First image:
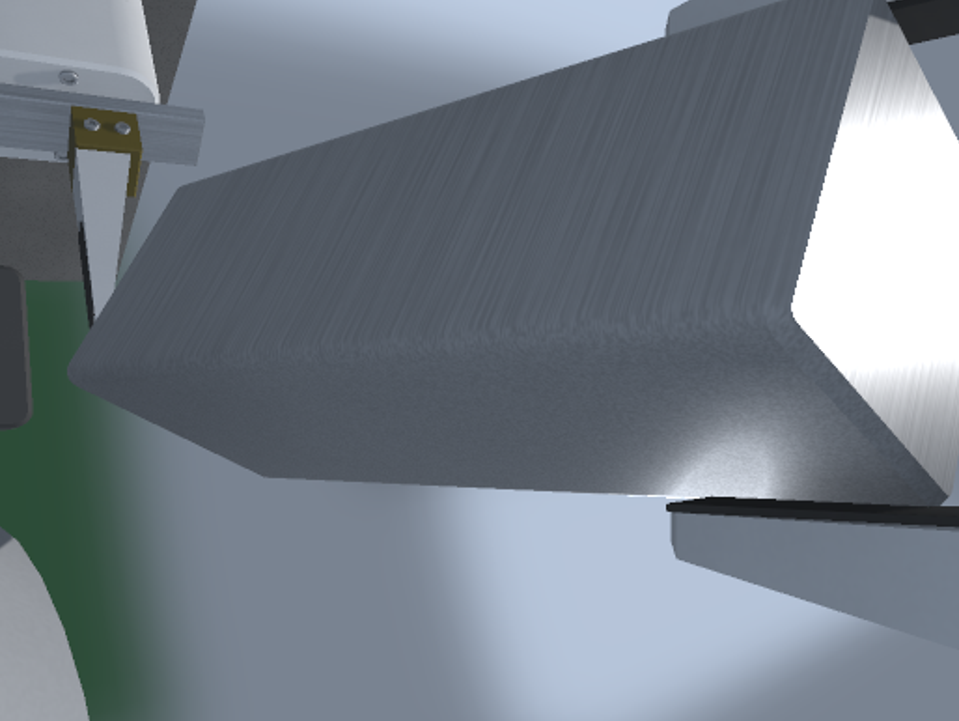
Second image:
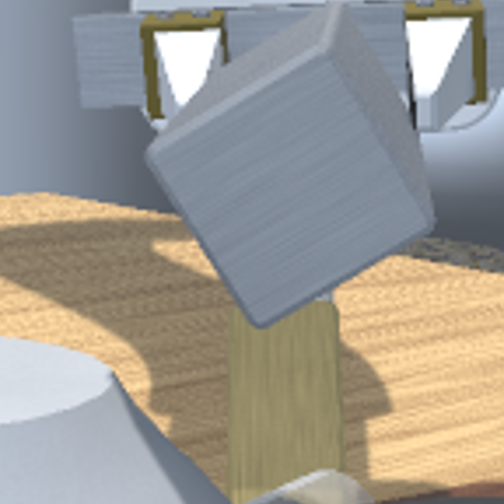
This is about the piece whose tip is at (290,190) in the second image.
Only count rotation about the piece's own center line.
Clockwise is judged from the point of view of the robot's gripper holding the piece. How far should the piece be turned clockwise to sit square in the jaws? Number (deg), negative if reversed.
-28
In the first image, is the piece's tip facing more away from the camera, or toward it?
away
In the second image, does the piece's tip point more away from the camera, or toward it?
toward
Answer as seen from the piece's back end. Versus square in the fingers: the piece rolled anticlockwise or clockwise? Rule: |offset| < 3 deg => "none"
clockwise
